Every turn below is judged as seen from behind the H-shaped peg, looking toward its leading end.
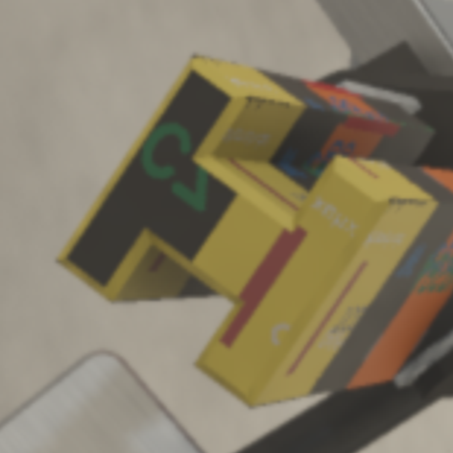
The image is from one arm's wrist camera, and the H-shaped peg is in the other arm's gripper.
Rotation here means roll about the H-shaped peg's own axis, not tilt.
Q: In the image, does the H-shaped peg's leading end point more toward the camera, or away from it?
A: Toward
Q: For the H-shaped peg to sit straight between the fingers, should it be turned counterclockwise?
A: Yes
